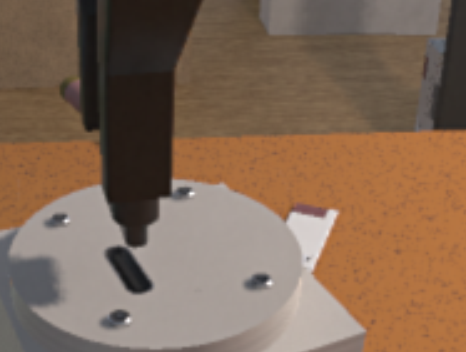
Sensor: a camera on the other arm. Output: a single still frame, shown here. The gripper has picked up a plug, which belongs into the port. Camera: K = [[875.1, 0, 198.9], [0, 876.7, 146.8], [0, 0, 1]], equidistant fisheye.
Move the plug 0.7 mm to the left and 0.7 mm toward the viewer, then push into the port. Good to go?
Not yet. That move goes the wrong way. Roll the plug 11° anticlockwise, as seen from its back end. Shift the plug 0.7 mm to the left and 0.7 mm away from the viewer. Then push it straight in.
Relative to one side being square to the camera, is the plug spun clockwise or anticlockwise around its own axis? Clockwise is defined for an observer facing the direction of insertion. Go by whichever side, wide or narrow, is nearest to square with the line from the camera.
anticlockwise
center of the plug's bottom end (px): (130, 225)
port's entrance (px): (128, 269)
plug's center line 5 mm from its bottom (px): (129, 205)
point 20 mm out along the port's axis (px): (126, 193)
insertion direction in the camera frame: [-0.02, 0.88, 0.47]
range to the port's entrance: 19.9 cm
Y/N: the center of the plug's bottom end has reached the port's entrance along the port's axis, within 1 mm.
no
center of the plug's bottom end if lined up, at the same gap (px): (126, 223)
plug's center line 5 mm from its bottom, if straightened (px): (129, 205)
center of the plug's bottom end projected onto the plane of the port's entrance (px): (131, 270)
